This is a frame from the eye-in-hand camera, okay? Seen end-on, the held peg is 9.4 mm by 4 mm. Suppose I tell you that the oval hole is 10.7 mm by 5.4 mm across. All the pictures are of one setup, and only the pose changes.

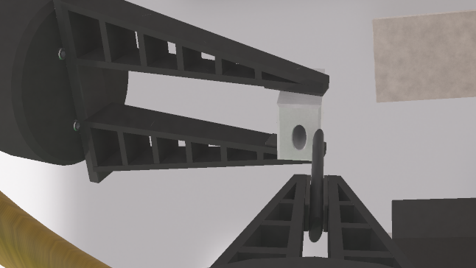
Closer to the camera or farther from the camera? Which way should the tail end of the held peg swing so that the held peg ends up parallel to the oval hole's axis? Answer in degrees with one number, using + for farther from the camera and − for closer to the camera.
0
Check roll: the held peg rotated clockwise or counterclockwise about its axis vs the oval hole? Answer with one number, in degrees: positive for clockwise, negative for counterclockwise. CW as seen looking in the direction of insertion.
7
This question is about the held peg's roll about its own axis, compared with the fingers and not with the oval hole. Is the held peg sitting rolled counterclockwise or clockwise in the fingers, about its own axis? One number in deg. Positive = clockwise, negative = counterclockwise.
7
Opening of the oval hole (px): x=299, y=138
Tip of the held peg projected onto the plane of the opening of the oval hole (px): x=318, y=138

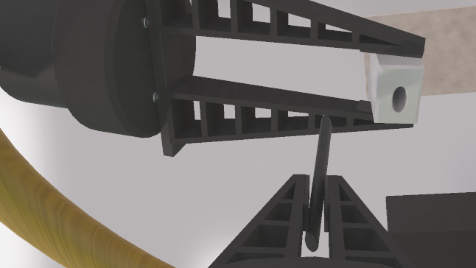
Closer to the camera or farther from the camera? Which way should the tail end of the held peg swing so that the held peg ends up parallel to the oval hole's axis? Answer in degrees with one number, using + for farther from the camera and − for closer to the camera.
-11
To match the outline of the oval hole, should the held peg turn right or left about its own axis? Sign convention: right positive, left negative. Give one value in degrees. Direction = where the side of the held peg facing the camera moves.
6
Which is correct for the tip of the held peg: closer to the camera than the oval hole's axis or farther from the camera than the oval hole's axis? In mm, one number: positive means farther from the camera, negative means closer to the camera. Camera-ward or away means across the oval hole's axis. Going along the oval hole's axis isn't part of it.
1
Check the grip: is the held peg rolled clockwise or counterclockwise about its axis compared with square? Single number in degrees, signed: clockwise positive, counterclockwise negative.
-6
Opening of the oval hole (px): x=399, y=100
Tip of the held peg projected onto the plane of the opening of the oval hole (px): x=326, y=112

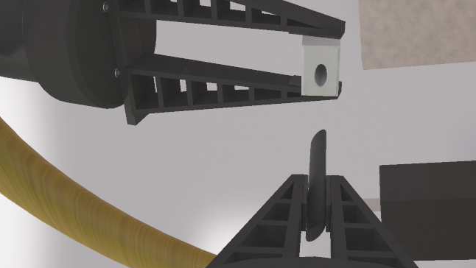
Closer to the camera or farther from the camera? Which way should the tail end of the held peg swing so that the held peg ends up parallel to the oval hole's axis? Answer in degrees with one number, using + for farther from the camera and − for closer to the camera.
3
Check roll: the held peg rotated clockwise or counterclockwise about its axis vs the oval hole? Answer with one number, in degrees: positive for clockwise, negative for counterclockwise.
29
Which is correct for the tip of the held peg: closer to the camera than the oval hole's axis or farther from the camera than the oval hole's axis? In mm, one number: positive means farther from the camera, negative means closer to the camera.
6
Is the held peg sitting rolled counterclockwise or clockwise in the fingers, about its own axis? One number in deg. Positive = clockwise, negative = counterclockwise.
29
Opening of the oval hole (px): x=321, y=75
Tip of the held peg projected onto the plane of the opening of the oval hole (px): x=319, y=87

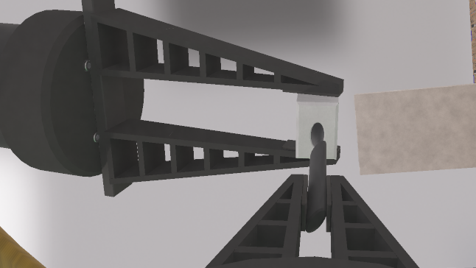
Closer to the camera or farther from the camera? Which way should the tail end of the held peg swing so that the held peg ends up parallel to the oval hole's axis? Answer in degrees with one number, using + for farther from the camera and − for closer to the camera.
0
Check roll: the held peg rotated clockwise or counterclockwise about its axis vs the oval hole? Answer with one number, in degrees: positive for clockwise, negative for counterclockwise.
32
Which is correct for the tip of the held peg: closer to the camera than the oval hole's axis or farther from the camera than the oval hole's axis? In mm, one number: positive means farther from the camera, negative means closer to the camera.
2
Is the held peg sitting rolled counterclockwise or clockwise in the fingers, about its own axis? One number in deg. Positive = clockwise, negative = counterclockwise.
32
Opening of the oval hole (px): x=317, y=135
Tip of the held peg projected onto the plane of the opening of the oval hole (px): x=318, y=140

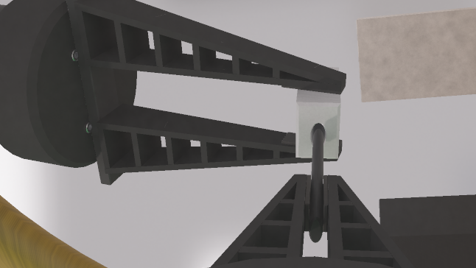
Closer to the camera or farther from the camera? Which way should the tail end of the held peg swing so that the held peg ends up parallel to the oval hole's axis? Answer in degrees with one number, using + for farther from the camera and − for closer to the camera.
0
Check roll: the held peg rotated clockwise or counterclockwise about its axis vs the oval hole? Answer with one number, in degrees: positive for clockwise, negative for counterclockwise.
0
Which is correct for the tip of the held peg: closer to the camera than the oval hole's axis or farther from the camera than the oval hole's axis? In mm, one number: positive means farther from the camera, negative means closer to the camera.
0
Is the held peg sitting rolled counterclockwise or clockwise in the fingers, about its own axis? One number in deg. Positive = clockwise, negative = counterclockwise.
0
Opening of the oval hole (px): x=318, y=136
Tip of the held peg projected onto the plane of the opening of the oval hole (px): x=318, y=136
